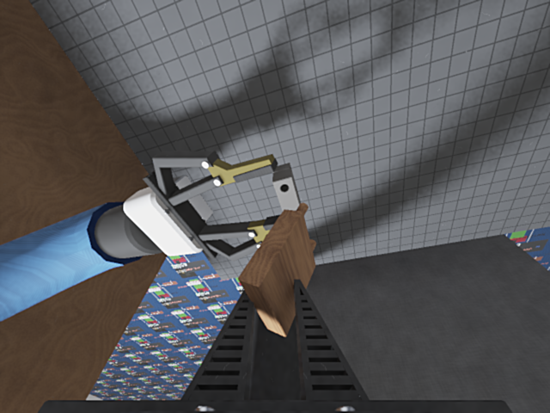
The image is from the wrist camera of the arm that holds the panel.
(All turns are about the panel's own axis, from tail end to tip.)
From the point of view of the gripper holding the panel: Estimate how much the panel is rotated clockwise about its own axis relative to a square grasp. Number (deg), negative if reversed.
-17
